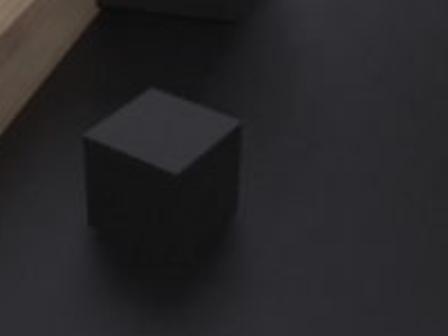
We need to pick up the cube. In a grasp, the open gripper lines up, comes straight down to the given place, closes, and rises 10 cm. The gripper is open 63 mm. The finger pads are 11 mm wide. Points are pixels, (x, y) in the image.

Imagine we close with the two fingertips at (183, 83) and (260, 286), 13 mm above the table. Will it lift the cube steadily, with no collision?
No.
